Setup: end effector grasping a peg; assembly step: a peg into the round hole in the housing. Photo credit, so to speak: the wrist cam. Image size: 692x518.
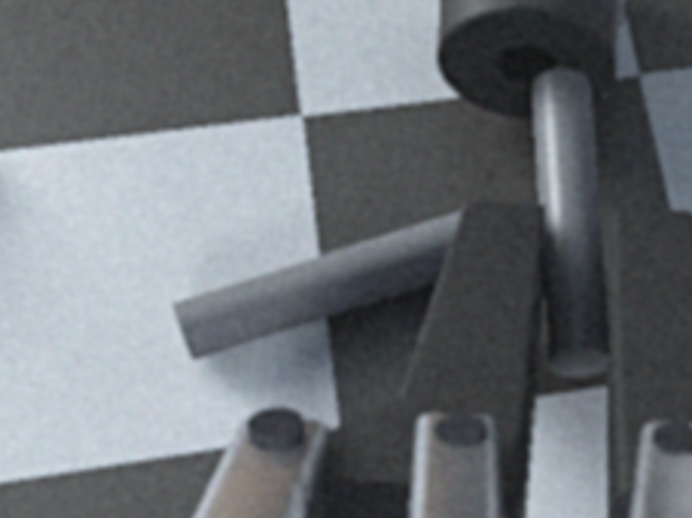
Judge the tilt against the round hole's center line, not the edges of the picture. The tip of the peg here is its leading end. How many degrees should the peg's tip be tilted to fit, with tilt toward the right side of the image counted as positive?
5°
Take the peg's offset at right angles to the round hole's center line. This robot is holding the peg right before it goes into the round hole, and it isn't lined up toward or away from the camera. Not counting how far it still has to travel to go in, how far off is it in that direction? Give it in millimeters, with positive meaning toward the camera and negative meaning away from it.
-1.3 mm
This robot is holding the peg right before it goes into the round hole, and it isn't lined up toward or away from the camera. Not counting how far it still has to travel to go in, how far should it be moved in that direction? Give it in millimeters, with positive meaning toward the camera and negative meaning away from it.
+1.3 mm
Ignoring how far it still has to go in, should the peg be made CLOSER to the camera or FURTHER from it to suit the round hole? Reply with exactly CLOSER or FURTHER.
CLOSER
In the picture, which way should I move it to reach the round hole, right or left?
left
